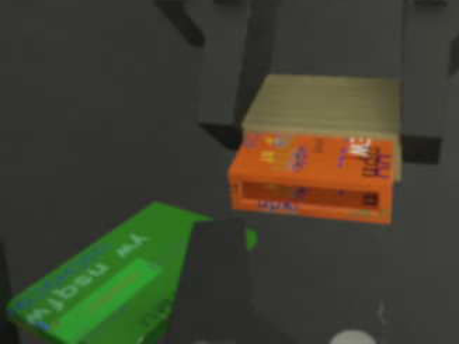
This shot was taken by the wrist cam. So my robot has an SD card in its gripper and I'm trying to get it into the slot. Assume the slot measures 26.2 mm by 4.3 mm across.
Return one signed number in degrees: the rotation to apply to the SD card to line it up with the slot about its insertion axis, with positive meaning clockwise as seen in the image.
4
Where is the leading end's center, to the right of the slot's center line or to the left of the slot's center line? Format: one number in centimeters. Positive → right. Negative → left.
-1.65
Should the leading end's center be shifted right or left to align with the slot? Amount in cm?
right, 1.65 cm
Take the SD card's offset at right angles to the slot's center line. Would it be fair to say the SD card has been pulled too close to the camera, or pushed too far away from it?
pushed
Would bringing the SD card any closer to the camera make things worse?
No
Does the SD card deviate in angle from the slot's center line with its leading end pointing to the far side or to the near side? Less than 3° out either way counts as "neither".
neither
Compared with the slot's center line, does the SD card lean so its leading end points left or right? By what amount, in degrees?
right, 20°
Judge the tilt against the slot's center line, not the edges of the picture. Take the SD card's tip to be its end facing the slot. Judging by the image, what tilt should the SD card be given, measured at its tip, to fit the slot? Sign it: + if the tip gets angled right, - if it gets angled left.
-20°
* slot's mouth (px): (307, 197)
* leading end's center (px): (203, 220)
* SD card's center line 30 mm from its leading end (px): (66, 330)
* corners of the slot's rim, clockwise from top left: (240, 182), (377, 194), (377, 213), (242, 200)
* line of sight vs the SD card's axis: 51°
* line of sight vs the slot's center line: 42°
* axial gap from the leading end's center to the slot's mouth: 0.70 cm
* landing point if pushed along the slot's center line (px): (216, 195)
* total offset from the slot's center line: 1.85 cm
